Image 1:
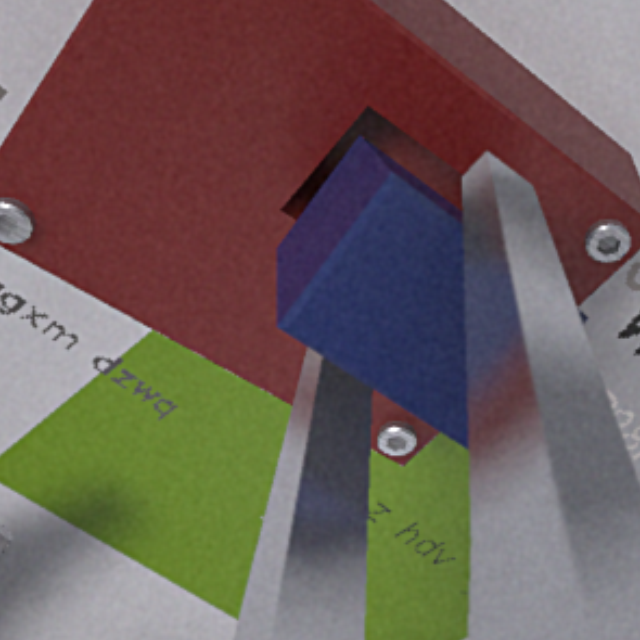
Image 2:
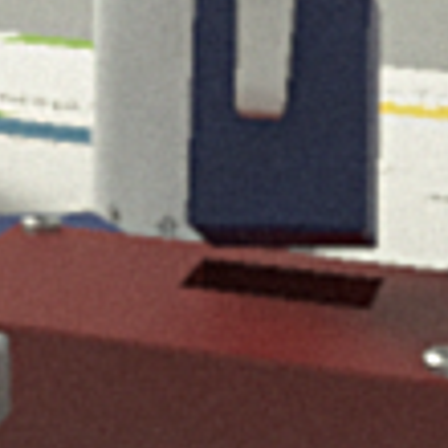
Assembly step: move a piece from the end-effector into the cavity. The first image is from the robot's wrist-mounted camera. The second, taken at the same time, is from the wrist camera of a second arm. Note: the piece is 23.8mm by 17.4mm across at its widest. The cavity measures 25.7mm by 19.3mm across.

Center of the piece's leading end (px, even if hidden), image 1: [394, 245]
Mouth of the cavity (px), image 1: [402, 214]
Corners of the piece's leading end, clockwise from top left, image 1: [360, 142], [498, 245], [426, 340], [285, 245]
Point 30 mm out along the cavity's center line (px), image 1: [396, 356]
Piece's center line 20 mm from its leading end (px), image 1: [416, 283]
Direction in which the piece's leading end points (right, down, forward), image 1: [-0.22, -0.25, 0.94]
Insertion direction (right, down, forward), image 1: [-0.06, -0.57, 0.82]
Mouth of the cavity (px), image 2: [282, 282]
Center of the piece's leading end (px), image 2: [283, 240]
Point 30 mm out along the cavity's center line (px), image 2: [297, 67]
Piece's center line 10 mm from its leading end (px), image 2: [285, 169]
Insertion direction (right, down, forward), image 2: [-0.03, 0.99, 0.16]
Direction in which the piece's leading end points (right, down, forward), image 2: [-0.07, 0.97, -0.22]
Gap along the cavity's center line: 0.62 cm
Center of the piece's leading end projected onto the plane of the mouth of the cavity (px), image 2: [280, 284]
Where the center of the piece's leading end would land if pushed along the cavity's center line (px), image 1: [395, 220]

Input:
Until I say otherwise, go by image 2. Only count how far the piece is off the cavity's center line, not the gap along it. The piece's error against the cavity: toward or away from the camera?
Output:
Toward

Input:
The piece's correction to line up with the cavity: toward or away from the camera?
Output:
Away

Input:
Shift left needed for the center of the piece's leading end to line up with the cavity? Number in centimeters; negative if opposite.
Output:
-0.02

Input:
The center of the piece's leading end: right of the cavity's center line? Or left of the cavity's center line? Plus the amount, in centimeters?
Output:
0.02 cm left

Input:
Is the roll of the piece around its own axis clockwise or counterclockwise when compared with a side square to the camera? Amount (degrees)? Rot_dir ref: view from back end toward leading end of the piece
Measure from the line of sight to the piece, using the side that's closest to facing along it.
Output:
8 deg clockwise

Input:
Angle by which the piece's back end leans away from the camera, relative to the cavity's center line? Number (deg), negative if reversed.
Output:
+22

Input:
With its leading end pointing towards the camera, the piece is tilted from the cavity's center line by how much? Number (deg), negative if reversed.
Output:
+22

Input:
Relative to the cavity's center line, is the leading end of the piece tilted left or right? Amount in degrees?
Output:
3 deg right

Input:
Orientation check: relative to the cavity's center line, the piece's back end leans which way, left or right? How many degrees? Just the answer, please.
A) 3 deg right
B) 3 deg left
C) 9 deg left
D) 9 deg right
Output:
B

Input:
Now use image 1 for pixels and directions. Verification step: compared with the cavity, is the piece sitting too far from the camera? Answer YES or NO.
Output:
YES

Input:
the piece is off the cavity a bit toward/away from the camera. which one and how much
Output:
away, 1.0 mm
